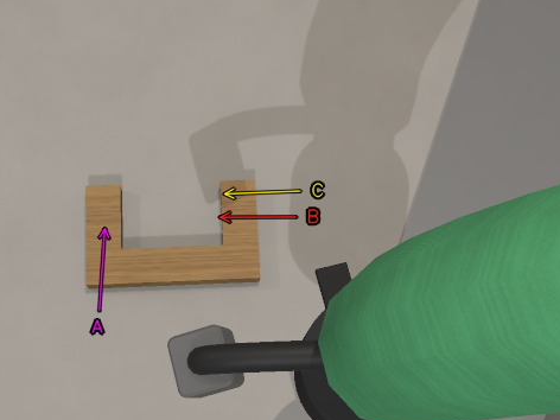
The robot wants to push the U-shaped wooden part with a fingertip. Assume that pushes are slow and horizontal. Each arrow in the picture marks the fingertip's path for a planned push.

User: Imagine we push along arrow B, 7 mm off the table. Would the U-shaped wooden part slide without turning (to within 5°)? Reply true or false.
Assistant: false
